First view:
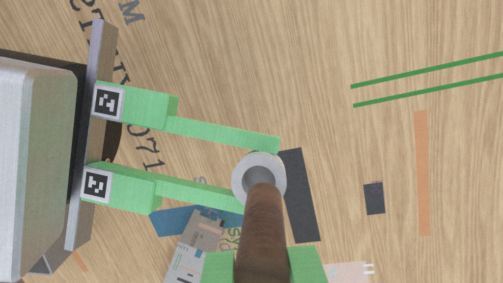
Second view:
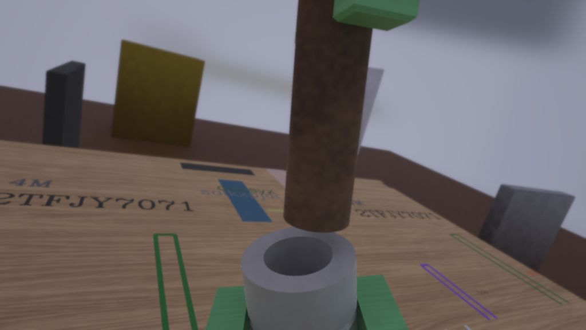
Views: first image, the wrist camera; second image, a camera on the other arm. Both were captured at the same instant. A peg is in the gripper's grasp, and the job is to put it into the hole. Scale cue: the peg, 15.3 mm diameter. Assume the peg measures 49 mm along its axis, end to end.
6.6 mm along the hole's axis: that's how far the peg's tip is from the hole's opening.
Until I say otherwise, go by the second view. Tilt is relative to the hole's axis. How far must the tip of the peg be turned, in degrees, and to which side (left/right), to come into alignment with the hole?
8 degrees, right

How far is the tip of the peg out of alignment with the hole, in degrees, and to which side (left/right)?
8 degrees, left

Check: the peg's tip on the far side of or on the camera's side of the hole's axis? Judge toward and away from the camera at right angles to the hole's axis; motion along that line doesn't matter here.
Far side

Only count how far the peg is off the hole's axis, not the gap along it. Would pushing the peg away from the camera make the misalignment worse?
Yes

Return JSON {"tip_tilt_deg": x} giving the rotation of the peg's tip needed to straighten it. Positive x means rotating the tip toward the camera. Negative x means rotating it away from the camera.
{"tip_tilt_deg": -4}

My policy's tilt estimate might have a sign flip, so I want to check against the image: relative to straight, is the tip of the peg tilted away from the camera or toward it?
The tip is tilted toward the camera.

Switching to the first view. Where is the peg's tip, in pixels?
(264, 198)

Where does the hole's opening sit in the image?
(258, 182)

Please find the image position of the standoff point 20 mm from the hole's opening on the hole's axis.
(255, 194)

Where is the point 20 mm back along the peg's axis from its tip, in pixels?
(263, 222)

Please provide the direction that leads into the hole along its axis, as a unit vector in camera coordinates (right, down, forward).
[0.09, -0.09, 0.99]

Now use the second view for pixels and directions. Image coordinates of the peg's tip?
(316, 218)

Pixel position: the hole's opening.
(298, 254)

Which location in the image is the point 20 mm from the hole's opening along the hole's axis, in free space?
(291, 170)

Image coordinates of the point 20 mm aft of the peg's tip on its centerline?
(324, 132)

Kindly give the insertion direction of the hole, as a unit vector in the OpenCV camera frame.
[0.07, 0.95, 0.29]

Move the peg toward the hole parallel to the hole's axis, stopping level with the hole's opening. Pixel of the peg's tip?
(317, 243)

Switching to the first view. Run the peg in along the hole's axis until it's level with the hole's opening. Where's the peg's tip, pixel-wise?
(264, 194)
